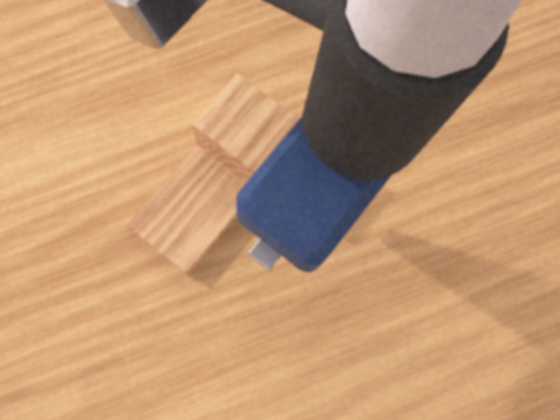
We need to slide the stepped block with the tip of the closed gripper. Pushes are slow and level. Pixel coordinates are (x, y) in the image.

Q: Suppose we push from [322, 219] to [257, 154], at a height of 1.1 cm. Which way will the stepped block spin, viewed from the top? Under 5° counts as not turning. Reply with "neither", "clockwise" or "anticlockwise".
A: anticlockwise
